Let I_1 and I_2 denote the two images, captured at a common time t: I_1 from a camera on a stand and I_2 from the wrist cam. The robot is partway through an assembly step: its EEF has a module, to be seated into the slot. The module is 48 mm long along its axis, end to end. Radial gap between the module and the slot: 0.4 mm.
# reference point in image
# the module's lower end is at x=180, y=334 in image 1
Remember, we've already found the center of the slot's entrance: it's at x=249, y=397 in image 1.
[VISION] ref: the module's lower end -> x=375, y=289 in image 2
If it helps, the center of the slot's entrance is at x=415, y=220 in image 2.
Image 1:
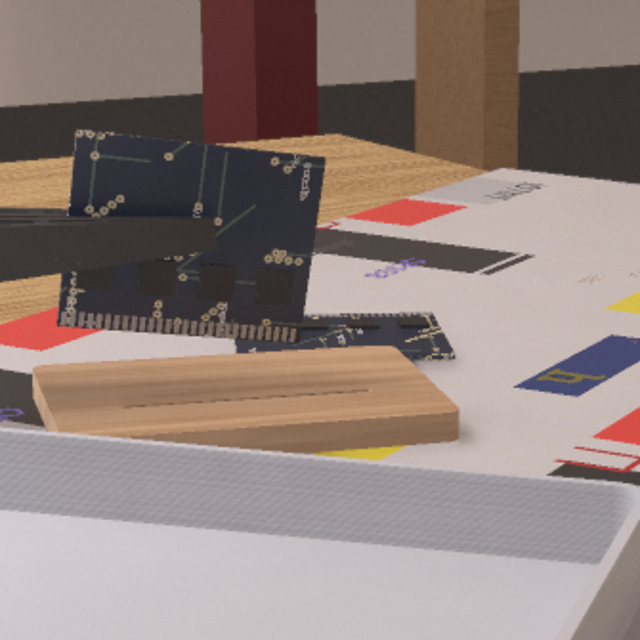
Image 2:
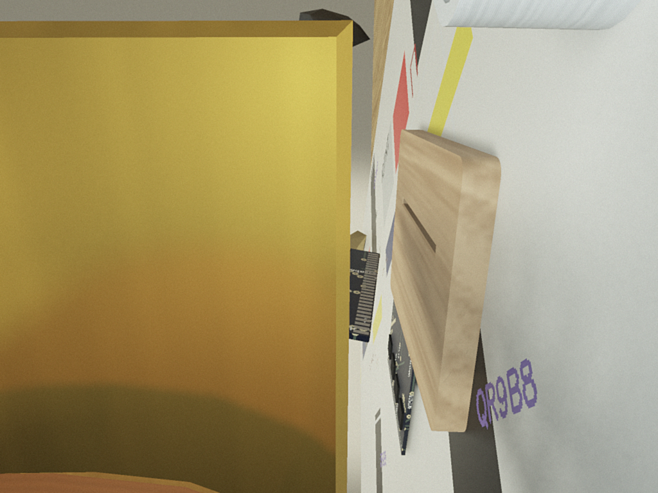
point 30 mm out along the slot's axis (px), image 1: x=246, y=275
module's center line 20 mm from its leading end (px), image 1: x=190, y=256
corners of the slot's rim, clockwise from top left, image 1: x=124, y=404, x=367, y=388, x=369, y=390, x=125, y=407
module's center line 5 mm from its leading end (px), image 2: x=358, y=285
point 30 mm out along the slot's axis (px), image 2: x=315, y=218
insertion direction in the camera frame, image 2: [1.00, 0.03, -0.01]
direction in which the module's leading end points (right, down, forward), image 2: [0.98, 0.17, -0.09]
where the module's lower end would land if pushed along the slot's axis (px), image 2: x=417, y=290
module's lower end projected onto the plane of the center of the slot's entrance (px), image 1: x=182, y=382
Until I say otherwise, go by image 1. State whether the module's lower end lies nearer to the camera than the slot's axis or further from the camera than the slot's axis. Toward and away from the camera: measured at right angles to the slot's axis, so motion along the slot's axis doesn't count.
further
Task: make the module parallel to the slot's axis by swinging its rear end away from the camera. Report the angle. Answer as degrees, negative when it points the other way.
5
